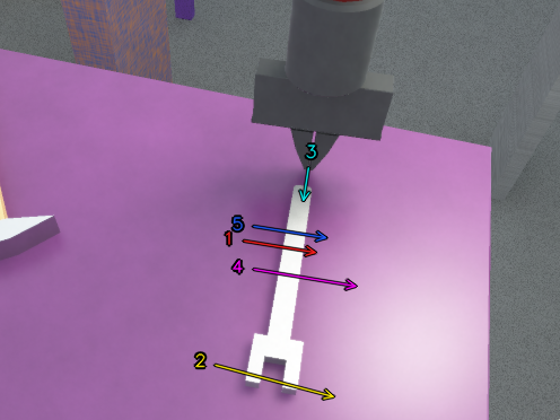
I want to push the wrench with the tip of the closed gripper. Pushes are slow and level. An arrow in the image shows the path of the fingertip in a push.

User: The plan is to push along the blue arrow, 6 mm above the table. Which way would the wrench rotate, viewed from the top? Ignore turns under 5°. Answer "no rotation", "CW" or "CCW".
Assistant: CW
